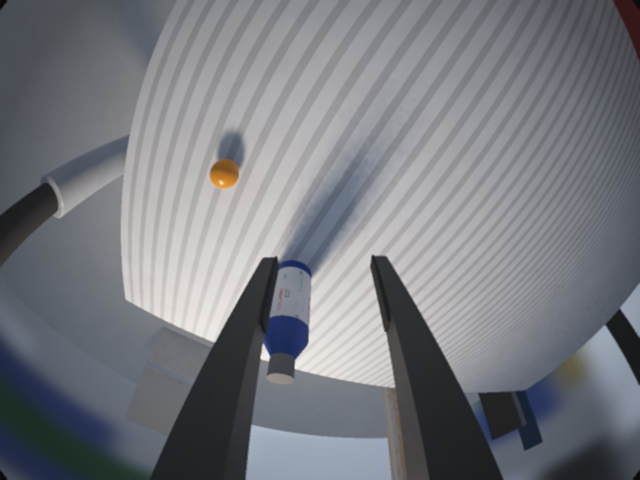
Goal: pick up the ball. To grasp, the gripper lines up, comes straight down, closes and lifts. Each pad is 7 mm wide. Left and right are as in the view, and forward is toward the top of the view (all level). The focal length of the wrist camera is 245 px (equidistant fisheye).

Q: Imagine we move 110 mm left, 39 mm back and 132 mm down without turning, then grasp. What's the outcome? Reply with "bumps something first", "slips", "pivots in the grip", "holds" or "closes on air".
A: closes on air
